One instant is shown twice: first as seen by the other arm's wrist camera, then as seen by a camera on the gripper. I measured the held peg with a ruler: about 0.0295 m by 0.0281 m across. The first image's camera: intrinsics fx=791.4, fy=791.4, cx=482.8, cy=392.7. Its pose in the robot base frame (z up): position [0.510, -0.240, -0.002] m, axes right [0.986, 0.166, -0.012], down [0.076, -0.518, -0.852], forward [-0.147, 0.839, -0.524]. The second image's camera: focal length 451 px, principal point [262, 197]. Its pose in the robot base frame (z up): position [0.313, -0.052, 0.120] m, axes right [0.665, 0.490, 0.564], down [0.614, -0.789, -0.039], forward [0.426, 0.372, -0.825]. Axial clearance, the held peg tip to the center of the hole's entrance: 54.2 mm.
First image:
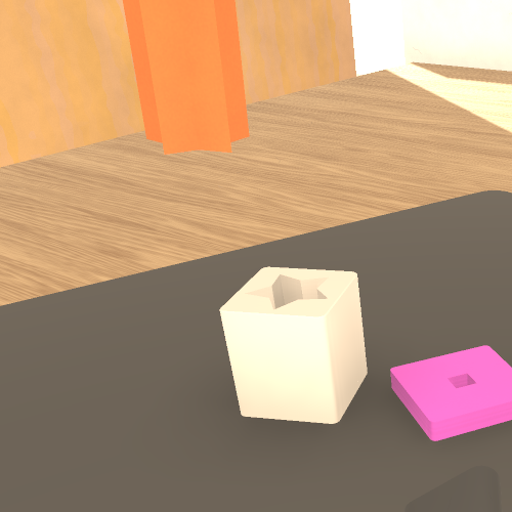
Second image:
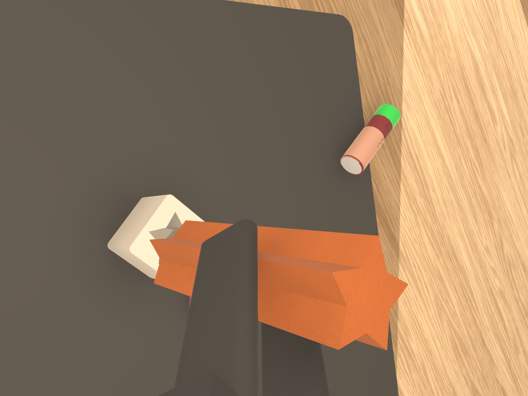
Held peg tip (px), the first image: [198, 141]
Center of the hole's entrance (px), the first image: [291, 290]
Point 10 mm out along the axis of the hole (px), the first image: [287, 263]
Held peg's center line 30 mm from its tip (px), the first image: [183, 32]
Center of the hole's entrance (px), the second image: [174, 240]
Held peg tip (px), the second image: [179, 255]
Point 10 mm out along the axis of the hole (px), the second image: [182, 240]
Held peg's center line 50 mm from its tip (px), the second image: [246, 270]
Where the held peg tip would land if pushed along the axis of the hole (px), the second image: [136, 249]
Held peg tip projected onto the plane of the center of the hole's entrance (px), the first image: [231, 307]

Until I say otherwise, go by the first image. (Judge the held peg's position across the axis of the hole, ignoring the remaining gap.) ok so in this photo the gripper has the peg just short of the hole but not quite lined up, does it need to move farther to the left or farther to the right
farther to the right

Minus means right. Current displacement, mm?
20 mm

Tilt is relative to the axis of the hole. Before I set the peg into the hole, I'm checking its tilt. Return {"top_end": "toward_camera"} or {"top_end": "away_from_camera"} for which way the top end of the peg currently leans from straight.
{"top_end": "toward_camera"}

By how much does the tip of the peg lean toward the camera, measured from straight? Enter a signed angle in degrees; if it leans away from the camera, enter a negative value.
-2°

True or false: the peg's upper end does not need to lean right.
true

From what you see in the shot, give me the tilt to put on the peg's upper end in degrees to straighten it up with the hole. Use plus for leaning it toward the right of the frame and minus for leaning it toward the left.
-3°

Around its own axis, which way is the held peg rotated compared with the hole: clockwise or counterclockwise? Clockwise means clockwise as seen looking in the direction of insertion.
Clockwise

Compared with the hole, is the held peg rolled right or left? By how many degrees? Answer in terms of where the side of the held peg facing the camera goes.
Left, 10 deg

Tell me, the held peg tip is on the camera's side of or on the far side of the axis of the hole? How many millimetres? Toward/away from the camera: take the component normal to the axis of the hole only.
Camera's side, 8 mm
